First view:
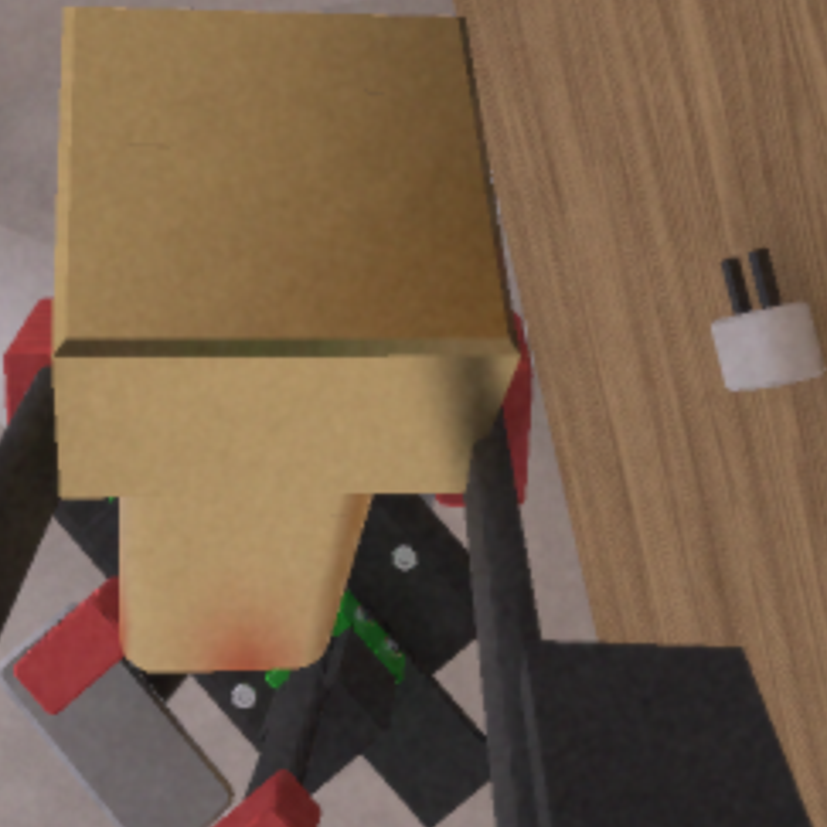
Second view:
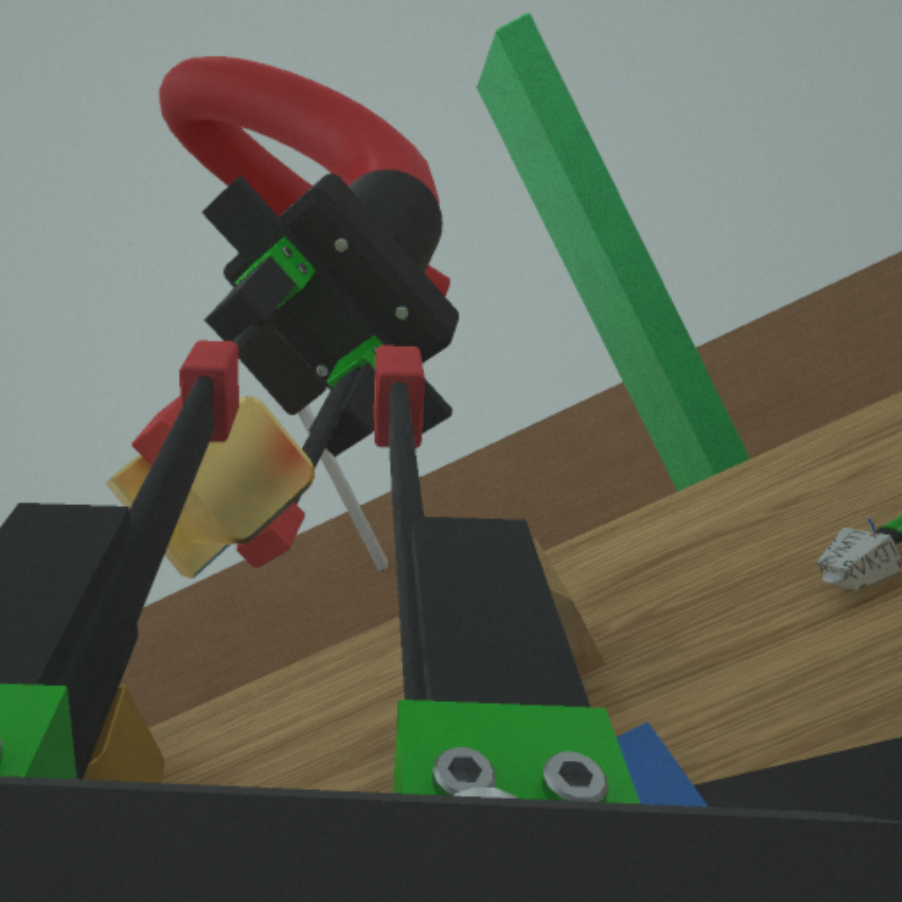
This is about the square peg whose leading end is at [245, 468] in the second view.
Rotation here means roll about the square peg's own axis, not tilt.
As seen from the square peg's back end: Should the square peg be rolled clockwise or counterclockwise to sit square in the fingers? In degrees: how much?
Clockwise, 6°
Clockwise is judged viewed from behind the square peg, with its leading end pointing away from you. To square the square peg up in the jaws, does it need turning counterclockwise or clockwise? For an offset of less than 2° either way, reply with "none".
Clockwise
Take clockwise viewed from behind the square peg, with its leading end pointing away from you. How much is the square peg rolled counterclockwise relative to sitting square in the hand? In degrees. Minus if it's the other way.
6
